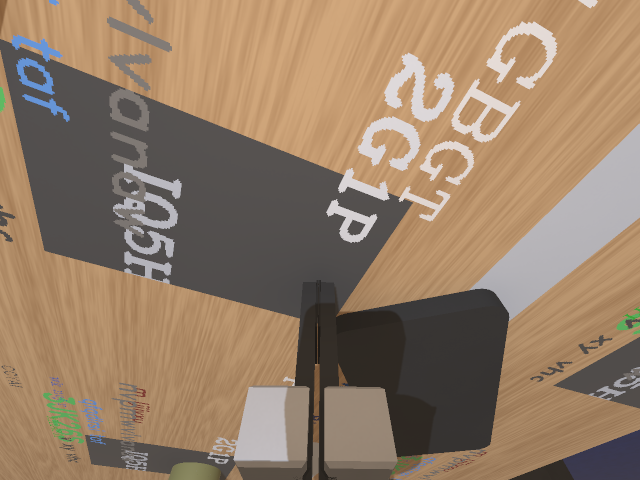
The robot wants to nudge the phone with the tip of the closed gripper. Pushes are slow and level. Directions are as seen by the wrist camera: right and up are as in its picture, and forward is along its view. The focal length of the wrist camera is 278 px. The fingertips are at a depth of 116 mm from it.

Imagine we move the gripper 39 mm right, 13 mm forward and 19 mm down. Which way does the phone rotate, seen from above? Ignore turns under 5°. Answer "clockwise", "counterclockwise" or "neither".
clockwise
